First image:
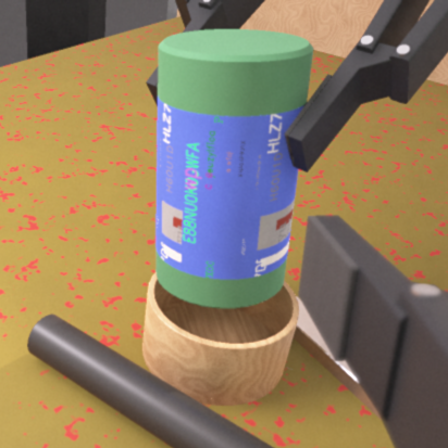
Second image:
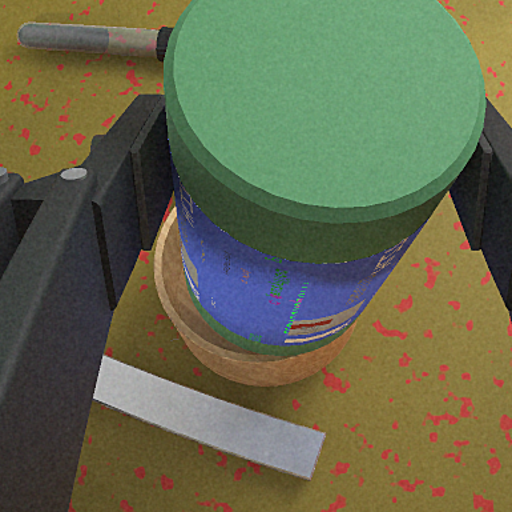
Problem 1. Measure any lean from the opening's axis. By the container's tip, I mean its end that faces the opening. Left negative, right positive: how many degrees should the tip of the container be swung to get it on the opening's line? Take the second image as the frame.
6.9°

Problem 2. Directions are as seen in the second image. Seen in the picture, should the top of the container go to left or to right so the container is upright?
left

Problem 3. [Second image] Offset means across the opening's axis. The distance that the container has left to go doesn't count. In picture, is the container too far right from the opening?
Yes

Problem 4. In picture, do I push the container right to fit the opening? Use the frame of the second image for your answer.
No

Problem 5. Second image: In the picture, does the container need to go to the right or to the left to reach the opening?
It needs to go to the left.

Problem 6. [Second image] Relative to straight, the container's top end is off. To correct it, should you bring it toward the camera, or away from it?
away

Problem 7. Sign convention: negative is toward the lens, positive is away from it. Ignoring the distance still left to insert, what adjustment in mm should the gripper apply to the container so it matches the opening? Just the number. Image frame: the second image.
6

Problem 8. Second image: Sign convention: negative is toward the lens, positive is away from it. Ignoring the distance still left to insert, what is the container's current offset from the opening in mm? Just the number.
-6

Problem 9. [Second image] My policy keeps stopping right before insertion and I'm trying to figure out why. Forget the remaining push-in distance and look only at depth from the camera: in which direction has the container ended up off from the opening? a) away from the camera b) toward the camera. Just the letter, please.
b
